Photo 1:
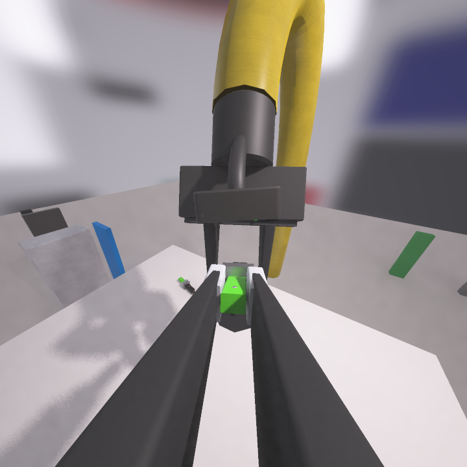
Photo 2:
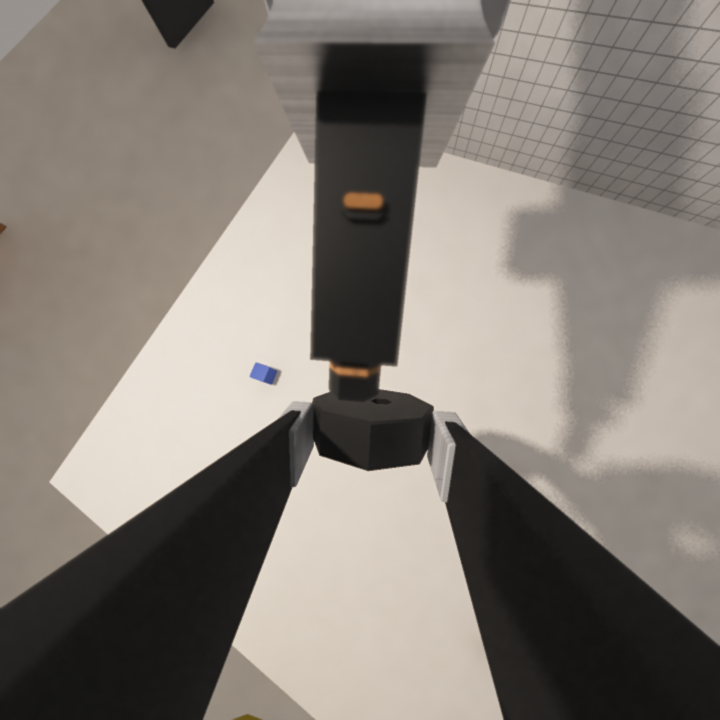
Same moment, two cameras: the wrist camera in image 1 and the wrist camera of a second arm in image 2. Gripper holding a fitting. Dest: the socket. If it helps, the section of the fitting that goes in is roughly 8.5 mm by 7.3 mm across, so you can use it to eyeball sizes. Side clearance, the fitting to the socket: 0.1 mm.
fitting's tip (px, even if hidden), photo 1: (240, 266)
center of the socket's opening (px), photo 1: (232, 312)
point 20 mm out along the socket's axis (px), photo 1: (230, 325)
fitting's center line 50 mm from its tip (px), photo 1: (236, 284)
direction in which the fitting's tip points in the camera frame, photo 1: [0.11, -0.04, 0.99]
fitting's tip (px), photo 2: (353, 393)
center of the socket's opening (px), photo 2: (381, 401)
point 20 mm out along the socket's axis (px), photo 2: (384, 351)
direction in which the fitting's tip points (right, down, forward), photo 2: [-0.06, 0.97, 0.24]
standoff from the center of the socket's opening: 17 mm
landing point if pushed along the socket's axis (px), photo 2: (348, 488)
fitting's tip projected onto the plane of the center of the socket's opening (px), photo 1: (240, 261)

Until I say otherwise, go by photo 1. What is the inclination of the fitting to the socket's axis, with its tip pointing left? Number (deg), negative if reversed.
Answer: -2

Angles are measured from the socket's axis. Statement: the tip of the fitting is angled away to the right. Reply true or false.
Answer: true

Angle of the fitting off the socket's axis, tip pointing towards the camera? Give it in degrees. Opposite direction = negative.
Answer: -6

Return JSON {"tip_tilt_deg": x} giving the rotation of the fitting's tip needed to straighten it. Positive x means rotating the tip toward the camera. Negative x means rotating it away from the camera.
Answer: {"tip_tilt_deg": 6}

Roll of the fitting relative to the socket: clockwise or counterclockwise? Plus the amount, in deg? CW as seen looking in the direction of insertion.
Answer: Can't tell exactly from this view: somewhere between 4 degrees clockwise and 29 degrees counterclockwise. A closer look or another angle would help.

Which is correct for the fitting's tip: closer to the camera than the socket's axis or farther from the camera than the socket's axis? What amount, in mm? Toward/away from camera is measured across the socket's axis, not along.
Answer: closer, 58 mm

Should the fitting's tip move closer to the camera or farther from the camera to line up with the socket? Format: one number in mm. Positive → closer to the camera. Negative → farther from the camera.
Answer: -58

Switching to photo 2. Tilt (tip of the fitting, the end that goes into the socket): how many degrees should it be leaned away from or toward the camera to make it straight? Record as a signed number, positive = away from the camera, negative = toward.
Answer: -6°
